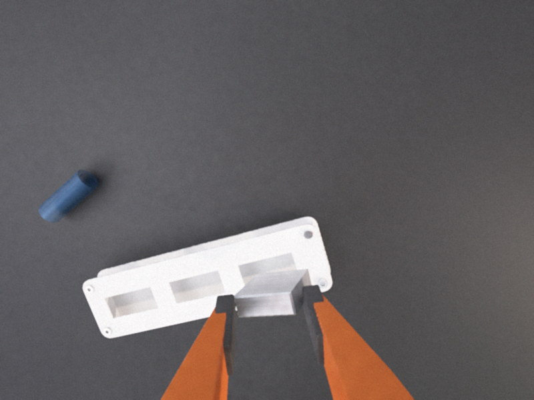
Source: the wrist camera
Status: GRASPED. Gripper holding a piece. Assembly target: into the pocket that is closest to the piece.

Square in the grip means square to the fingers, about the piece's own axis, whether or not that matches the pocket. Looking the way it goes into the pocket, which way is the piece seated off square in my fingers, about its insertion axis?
Counterclockwise
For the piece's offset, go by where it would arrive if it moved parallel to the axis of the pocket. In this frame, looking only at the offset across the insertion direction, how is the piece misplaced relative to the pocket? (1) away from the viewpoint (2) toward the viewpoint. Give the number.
2
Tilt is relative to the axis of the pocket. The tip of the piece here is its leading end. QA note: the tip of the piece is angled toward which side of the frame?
Right
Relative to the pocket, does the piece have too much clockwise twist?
Yes.
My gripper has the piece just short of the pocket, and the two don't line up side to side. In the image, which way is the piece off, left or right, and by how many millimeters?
Right, 10.3 mm
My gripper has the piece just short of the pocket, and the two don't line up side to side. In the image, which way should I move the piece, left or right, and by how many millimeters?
Left, 10.3 mm
